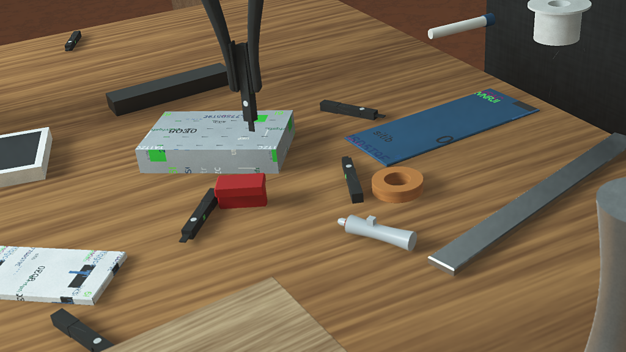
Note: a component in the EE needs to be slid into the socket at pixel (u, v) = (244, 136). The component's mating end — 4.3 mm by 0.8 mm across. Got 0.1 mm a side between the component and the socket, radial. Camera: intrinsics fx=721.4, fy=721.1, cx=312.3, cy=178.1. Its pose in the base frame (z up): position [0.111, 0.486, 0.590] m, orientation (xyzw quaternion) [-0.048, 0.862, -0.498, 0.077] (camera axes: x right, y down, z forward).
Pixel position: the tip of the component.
(252, 131)

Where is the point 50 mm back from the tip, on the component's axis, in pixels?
(243, 51)

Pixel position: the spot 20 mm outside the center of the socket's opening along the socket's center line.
(240, 109)

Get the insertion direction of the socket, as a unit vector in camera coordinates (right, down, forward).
[0.09, 0.87, 0.49]

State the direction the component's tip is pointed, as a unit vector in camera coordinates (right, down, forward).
[0.07, 0.92, 0.38]

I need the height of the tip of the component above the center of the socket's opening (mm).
20.6 mm

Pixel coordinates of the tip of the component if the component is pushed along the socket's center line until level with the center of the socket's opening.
(256, 160)

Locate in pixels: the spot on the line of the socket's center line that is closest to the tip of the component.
(240, 108)

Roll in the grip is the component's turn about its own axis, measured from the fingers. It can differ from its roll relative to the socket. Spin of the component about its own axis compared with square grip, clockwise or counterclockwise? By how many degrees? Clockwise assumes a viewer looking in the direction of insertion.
Can't tell exactly from this view: probably between 26° clockwise and 41° counterclockwise. I'd look again from closer, or from another side.

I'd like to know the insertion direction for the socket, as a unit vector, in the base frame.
[0.00, 0.00, -1.00]

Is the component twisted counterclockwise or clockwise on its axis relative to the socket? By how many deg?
Unclear from this view: probably between 35° clockwise and 32° counterclockwise. A closer look or another angle would help.

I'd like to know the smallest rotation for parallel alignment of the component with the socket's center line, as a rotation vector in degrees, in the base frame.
[-7, 0, 0]

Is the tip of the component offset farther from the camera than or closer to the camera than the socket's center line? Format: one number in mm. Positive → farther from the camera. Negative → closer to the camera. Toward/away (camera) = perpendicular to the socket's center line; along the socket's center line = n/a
-37.3

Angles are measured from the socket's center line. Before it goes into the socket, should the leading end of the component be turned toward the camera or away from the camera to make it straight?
away

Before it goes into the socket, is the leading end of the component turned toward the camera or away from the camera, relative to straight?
toward

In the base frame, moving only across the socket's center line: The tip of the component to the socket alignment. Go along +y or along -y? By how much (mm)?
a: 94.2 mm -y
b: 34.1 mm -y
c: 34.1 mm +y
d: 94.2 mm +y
b

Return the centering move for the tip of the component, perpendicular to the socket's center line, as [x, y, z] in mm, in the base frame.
[16.0, -34.1, 0.0]
